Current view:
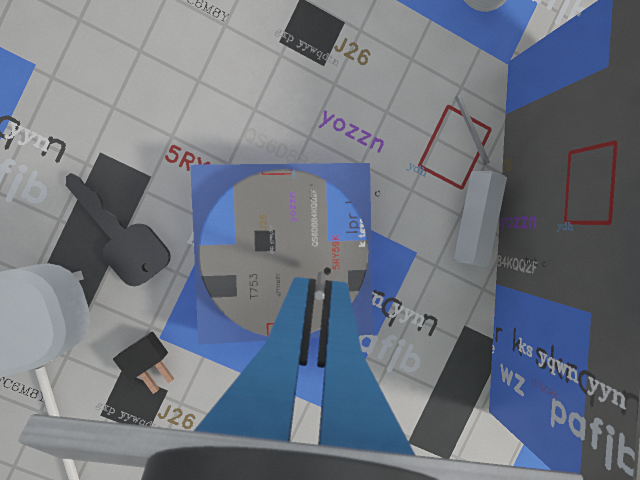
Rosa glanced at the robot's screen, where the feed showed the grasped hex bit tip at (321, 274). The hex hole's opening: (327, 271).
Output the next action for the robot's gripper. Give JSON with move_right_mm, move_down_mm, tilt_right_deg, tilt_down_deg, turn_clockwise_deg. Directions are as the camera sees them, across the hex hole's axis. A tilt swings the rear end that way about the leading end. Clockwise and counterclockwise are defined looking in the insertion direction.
{"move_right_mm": 3.1, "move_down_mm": -0.6, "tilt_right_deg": 7, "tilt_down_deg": -2, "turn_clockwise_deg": -7}
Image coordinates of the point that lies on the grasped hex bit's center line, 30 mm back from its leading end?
(319, 291)
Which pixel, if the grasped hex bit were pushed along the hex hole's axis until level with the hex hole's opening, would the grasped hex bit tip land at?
(319, 272)
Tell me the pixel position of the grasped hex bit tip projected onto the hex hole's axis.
(329, 273)
